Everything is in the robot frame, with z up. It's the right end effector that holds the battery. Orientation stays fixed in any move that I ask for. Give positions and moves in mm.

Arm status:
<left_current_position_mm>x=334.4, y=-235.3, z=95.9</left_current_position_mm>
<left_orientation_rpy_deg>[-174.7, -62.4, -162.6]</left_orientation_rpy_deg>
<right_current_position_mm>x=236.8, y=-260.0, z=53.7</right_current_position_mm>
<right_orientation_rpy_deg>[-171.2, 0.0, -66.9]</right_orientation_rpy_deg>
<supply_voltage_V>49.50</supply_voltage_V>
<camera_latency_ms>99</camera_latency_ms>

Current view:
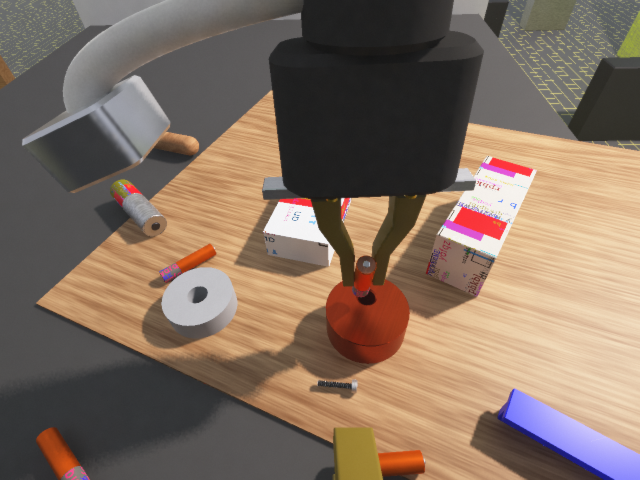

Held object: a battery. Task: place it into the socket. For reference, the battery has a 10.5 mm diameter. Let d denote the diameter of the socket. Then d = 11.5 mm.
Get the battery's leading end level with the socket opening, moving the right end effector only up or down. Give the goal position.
x=236.8, y=-260.0, z=41.5
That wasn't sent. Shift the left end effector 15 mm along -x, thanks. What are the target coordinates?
x=319.4, y=-235.3, z=95.9
